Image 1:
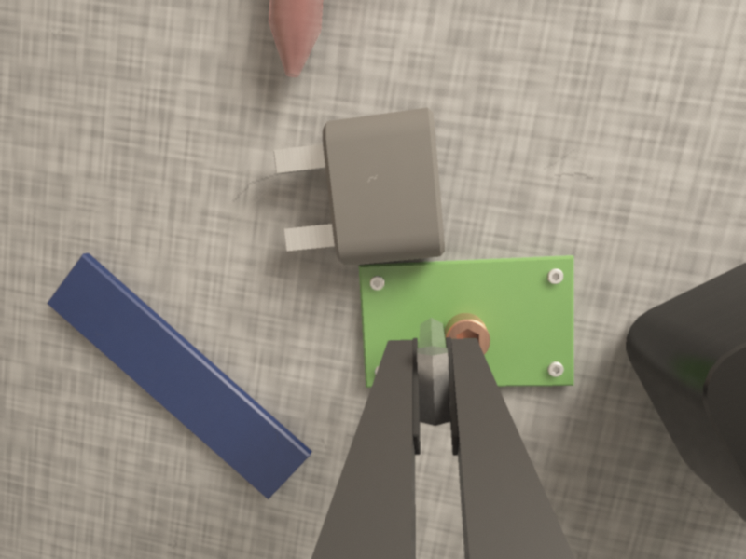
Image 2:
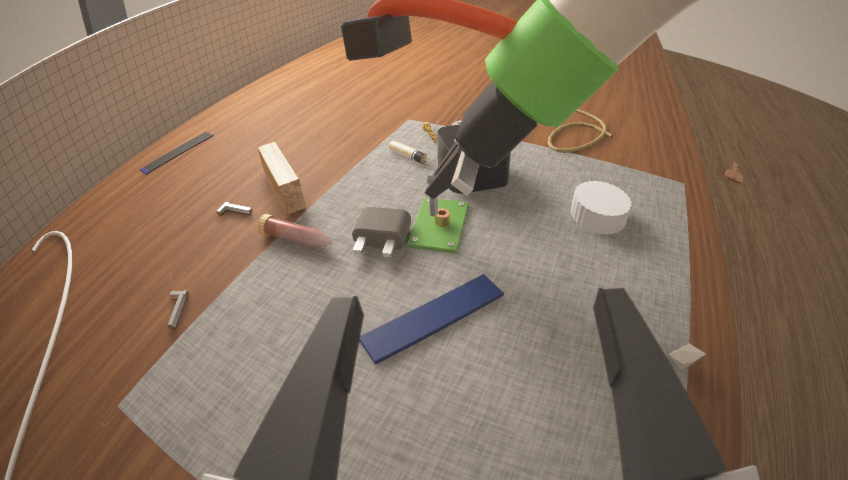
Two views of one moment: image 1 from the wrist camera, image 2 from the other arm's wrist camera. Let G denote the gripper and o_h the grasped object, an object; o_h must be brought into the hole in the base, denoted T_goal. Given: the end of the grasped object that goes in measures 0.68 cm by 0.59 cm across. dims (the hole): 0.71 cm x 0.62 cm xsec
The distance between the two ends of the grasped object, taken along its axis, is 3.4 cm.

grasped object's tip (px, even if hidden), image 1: (431, 329)
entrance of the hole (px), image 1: (468, 341)
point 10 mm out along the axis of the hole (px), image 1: (471, 351)
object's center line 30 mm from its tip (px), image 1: (432, 365)
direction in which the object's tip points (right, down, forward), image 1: [0.12, -0.13, 0.98]
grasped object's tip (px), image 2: (433, 214)
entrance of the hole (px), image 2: (442, 212)
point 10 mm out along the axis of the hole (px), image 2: (442, 202)
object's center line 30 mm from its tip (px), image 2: (432, 180)
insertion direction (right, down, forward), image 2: [0.03, 0.75, 0.66]
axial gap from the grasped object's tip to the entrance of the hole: 5.4 mm
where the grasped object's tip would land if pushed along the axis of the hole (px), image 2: (433, 219)
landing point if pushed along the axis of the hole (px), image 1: (431, 325)

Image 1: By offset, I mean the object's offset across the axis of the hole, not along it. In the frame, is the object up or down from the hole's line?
It's up from the line in the frame.

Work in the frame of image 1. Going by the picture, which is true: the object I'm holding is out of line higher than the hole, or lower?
higher

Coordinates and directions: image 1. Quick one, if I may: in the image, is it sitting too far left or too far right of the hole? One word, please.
left

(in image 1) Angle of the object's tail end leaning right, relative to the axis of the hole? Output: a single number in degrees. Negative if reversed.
0
